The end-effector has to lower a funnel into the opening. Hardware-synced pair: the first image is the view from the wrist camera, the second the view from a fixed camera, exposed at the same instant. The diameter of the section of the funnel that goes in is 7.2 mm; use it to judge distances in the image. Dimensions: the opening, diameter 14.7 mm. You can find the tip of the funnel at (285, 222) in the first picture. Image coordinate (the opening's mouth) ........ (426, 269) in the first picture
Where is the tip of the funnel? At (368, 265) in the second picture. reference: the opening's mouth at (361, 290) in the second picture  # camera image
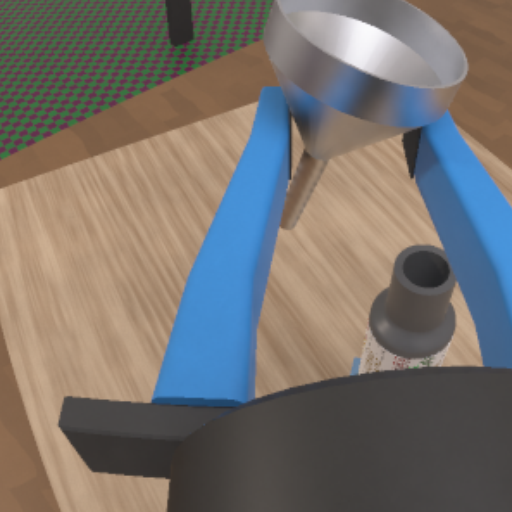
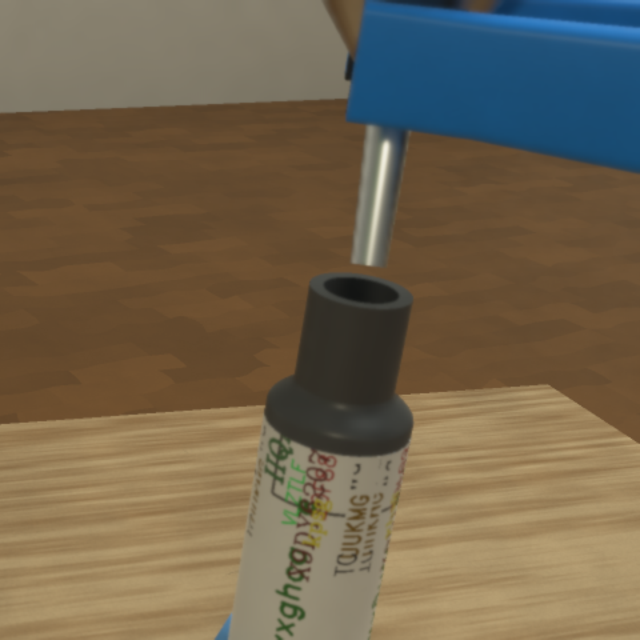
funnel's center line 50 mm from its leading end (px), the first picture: (351, 78)
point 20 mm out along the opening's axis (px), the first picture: (437, 224)
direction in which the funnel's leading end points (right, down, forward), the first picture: [-0.31, 0.76, 0.57]
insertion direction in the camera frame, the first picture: [0.00, 0.79, 0.61]
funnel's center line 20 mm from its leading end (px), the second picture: (386, 139)
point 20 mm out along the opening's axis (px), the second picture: (379, 191)
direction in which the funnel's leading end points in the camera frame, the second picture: [-0.13, 0.99, 0.07]
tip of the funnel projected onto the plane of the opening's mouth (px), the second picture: (348, 372)
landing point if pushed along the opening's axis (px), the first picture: (285, 264)

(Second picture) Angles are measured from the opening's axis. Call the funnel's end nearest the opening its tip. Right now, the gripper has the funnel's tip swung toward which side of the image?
Right

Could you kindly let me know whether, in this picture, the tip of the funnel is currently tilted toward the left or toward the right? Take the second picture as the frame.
The tip is tilted toward the right.

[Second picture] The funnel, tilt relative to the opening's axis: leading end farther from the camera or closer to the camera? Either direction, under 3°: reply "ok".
closer

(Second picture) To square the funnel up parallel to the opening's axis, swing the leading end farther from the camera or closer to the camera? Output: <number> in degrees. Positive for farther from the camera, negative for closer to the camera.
+18

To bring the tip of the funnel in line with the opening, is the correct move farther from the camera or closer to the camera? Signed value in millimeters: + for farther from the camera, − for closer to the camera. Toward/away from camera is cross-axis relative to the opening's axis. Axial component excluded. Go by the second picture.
+42.8

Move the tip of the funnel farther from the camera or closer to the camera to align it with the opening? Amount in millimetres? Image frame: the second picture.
farther, 42.8 mm

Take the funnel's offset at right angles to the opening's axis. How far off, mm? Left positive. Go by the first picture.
42.5 mm

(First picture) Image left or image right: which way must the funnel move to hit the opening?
Image right

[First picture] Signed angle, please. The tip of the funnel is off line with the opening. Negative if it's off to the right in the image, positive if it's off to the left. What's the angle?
17°
